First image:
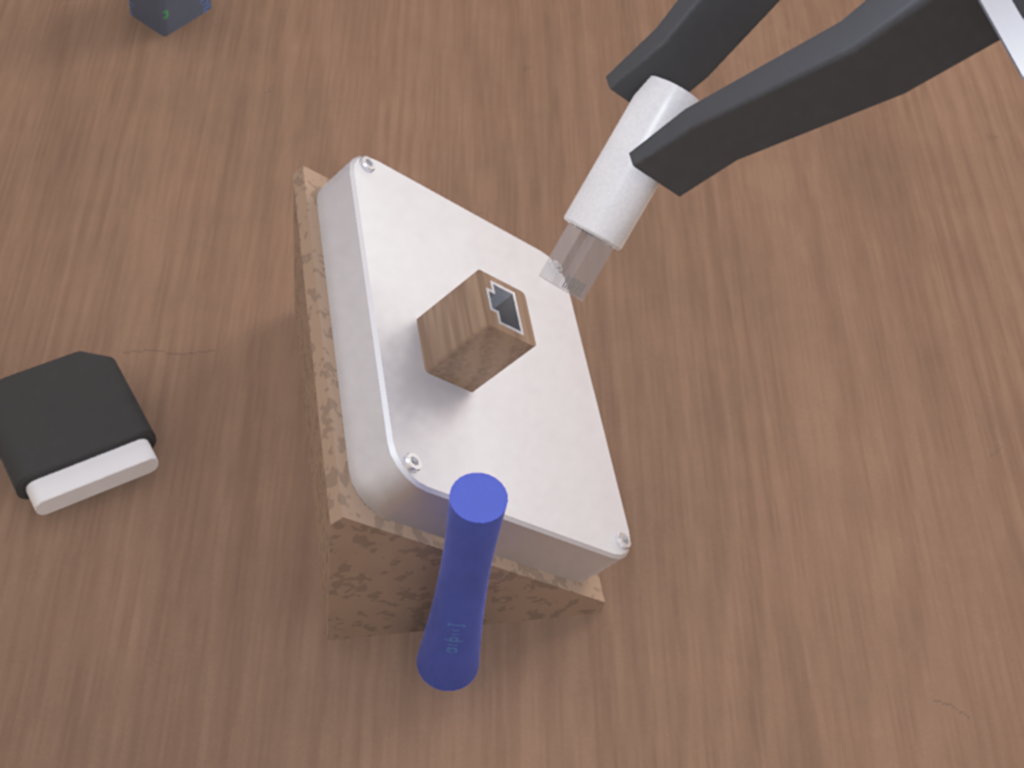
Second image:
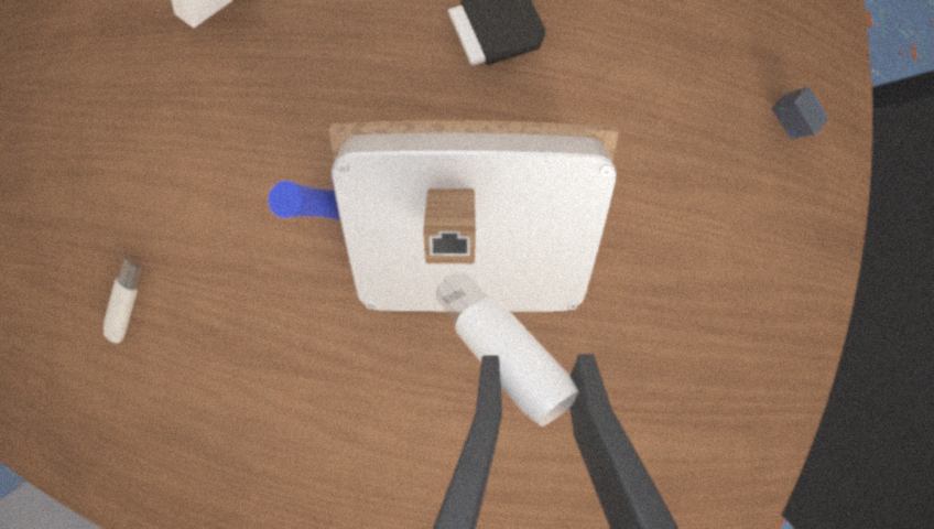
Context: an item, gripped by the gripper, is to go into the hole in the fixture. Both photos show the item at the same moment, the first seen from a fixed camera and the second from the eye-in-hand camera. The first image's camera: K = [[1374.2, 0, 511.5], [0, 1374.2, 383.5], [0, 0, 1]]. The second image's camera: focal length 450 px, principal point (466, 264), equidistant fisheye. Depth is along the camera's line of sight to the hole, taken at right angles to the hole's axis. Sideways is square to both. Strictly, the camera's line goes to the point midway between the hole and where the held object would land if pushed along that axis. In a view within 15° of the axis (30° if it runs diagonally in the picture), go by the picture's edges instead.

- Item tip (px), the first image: (560, 288)
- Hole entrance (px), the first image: (506, 307)
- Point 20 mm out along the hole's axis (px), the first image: (565, 262)
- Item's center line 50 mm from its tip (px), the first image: (664, 108)
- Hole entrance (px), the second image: (449, 246)
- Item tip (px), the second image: (450, 285)
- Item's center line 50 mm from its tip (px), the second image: (548, 396)
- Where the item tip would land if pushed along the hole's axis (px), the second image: (451, 259)
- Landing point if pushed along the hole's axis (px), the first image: (524, 315)
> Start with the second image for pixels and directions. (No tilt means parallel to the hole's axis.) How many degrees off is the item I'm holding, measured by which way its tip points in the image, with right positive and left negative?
-34°
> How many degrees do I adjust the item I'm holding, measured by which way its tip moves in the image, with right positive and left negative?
34°
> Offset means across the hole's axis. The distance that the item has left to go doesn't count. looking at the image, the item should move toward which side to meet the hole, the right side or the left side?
the left side
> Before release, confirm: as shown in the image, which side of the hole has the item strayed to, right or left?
Right
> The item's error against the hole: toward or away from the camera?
Away
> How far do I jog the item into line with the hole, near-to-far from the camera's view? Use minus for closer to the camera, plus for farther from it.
-6.5 mm
